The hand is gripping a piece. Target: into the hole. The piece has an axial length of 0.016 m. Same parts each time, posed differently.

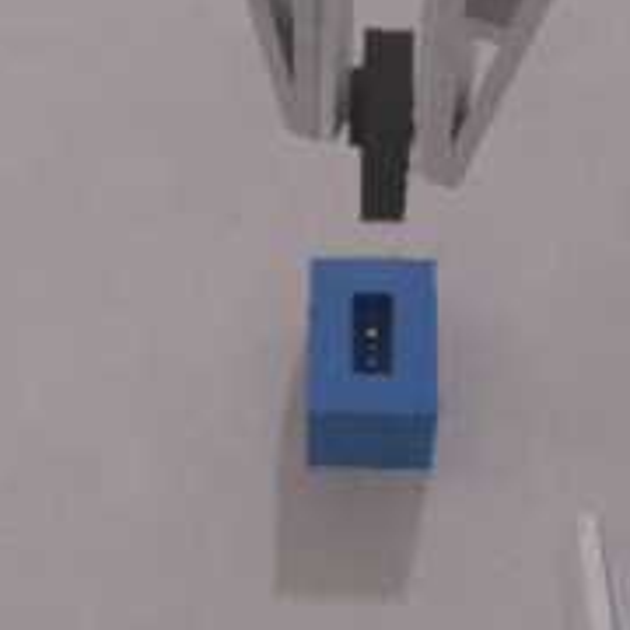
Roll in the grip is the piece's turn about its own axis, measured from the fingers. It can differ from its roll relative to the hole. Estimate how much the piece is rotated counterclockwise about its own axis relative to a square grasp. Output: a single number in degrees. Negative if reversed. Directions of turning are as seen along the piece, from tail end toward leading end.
23
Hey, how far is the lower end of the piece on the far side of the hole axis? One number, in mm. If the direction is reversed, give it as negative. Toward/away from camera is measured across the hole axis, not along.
0.0
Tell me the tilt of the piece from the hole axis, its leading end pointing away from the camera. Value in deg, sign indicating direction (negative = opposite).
0
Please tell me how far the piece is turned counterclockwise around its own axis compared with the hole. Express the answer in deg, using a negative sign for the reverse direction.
0
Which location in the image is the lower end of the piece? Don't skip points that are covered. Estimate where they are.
(382, 181)
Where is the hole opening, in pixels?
(372, 332)
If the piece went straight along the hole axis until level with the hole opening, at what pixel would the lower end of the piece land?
(372, 333)
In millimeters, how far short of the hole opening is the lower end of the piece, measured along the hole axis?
29.0 mm

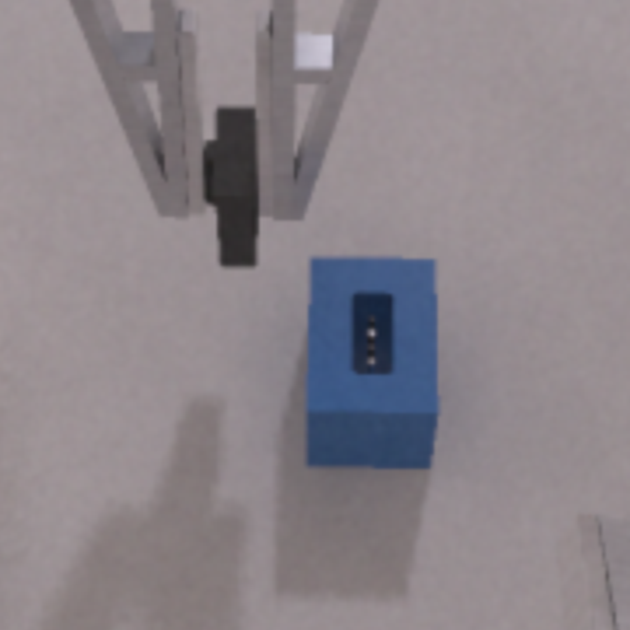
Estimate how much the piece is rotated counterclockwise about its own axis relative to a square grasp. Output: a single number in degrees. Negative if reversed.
0
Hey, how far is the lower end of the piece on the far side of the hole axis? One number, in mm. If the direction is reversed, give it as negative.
13.5
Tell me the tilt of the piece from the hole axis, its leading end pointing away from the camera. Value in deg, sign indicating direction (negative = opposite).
3
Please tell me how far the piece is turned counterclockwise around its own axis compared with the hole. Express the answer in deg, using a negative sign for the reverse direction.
0
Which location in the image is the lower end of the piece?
(239, 230)
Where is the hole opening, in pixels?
(372, 332)
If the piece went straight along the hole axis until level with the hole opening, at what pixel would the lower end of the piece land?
(240, 239)
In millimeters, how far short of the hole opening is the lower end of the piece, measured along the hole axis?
2.0 mm

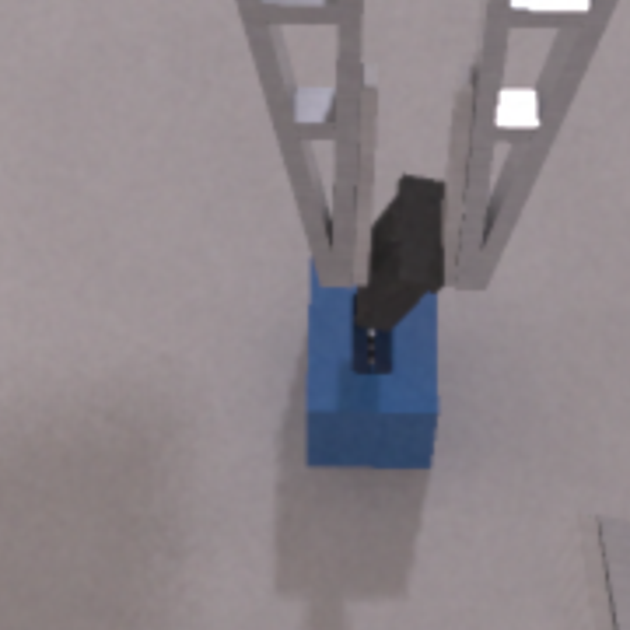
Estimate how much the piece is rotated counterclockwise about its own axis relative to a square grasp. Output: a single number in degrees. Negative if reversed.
-2
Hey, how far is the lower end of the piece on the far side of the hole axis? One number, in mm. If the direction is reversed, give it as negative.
1.9
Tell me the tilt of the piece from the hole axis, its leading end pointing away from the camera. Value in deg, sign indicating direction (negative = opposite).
11
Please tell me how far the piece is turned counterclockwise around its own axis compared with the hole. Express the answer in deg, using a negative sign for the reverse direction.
0
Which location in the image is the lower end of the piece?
(375, 285)
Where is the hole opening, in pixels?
(372, 332)
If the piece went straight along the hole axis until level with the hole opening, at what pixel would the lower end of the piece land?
(373, 319)
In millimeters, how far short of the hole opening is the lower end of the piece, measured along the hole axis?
7.1 mm

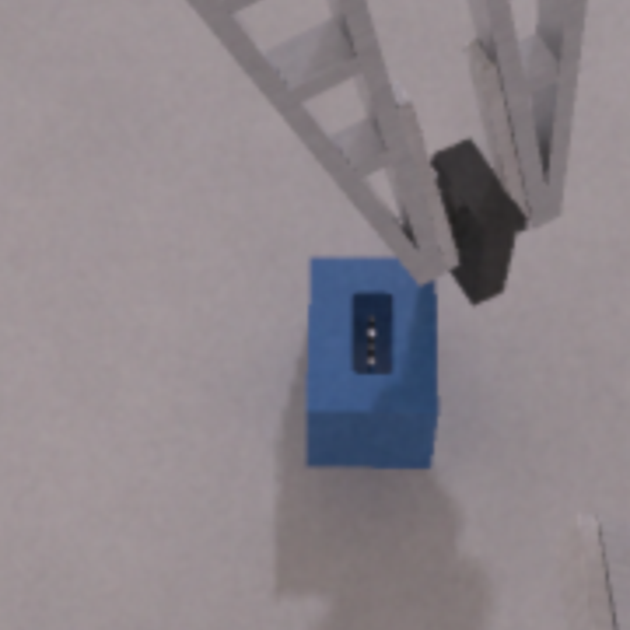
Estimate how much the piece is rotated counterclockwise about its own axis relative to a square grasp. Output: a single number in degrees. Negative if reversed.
4
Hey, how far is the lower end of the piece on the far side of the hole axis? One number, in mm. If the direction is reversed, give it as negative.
8.8
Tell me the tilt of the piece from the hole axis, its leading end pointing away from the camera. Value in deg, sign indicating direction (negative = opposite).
2
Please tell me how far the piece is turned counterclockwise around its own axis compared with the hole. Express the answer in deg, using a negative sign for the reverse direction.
29
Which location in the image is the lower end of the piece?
(465, 265)
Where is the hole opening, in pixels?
(372, 332)
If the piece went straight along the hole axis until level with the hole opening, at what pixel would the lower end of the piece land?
(463, 280)
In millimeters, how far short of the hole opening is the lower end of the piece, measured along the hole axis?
3.1 mm

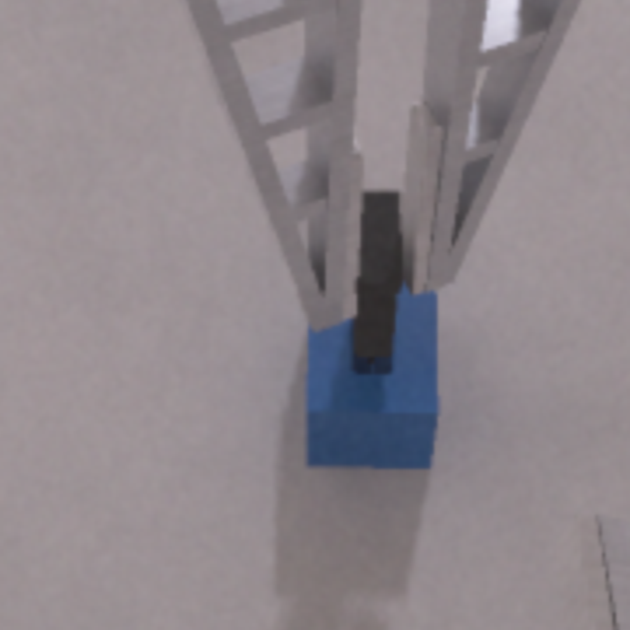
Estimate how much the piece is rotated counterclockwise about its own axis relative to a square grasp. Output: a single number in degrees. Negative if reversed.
-24
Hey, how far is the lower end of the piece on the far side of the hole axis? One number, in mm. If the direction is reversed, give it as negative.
0.0
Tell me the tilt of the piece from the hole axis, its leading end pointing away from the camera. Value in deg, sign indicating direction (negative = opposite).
0
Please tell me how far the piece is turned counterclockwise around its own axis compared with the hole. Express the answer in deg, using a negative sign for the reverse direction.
0
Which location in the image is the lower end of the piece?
(373, 318)
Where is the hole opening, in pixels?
(372, 332)
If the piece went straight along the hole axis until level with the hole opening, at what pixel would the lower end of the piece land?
(372, 333)
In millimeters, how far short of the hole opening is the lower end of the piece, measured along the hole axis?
3.2 mm

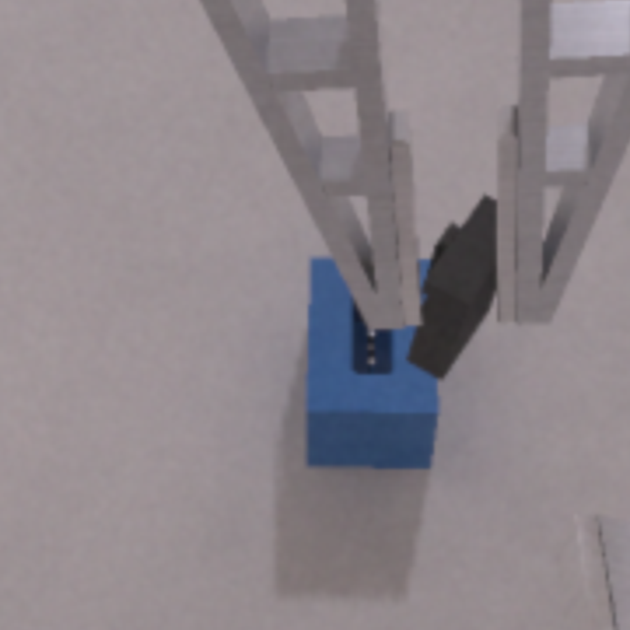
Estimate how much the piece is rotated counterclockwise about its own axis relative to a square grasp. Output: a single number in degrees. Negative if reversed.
-30
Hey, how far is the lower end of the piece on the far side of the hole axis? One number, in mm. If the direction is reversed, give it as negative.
-11.8
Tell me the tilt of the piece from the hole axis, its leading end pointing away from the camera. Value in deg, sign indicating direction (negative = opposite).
0
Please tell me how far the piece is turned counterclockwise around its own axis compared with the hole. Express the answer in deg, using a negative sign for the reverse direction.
-30
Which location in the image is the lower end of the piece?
(448, 335)
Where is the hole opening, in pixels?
(372, 332)
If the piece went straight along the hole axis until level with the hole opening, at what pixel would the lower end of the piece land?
(436, 425)
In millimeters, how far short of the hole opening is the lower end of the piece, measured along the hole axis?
19.0 mm

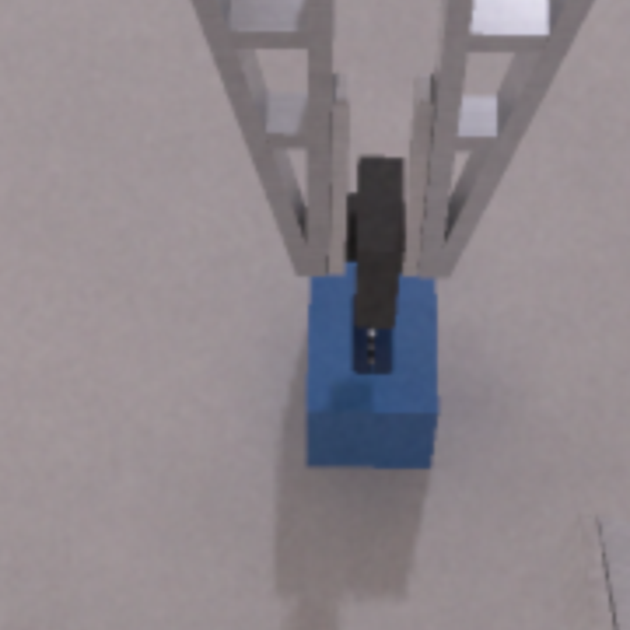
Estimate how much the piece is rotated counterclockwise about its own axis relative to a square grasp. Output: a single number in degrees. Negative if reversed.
0
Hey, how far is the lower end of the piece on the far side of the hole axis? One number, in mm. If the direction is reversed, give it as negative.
0.0
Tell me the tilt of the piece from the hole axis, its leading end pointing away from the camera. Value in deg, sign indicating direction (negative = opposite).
0
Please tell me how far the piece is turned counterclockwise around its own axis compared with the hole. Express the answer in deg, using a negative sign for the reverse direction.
0
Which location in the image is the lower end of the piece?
(375, 289)
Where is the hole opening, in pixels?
(372, 332)
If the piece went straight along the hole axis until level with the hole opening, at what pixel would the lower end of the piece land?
(372, 332)
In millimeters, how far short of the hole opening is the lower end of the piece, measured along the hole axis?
9.1 mm

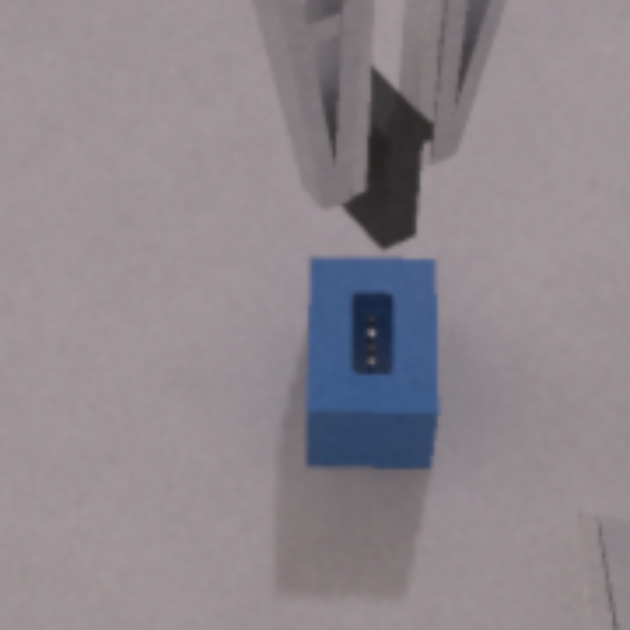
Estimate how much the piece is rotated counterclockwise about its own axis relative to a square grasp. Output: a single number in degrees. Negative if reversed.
0
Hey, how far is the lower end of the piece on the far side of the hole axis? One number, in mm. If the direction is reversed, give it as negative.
1.9
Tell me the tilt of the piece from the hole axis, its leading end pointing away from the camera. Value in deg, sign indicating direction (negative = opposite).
-10
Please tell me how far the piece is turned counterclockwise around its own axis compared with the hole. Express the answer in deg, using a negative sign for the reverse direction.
33
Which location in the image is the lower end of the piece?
(371, 215)
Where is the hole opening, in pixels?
(372, 332)
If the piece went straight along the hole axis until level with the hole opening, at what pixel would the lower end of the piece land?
(365, 318)
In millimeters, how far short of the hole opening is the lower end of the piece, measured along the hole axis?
20.5 mm
